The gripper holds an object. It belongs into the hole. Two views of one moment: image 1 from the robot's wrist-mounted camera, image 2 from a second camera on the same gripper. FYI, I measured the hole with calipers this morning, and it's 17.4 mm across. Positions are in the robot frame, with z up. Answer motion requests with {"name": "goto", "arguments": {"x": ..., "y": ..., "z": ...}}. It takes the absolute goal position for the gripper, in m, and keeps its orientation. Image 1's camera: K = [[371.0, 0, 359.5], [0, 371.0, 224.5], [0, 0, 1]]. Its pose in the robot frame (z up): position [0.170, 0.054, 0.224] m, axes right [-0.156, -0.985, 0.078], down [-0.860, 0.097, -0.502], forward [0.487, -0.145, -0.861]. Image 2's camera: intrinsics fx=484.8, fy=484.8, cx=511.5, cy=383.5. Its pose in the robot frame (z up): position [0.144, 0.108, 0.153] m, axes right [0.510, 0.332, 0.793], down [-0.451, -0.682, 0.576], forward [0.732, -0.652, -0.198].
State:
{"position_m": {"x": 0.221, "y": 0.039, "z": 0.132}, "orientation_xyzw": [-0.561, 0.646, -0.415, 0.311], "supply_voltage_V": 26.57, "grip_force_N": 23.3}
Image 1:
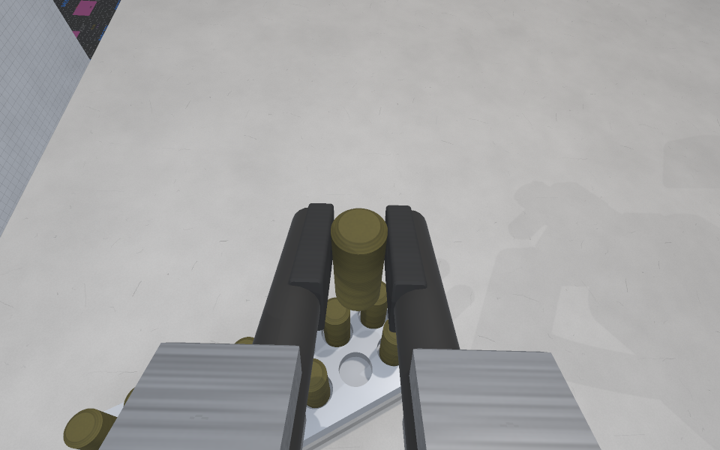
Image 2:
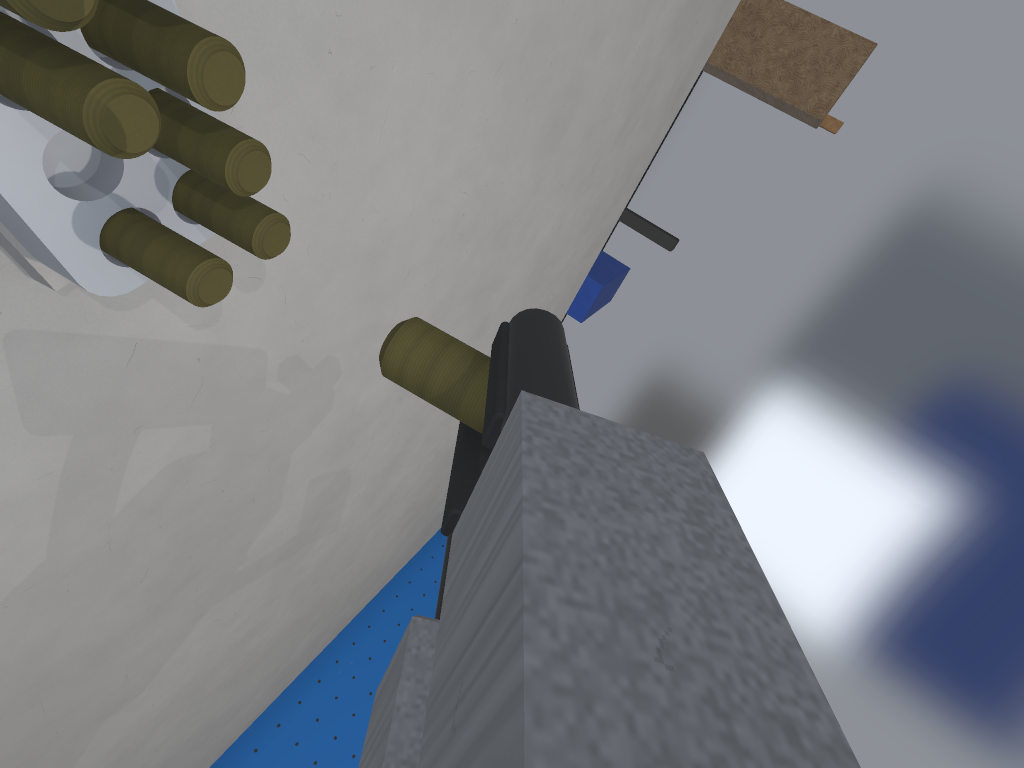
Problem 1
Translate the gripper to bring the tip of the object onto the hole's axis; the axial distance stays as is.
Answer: {"name": "goto", "arguments": {"x": 0.222, "y": 0.039, "z": 0.132}}

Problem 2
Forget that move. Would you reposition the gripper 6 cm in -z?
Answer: {"name": "goto", "arguments": {"x": 0.221, "y": 0.039, "z": 0.072}}
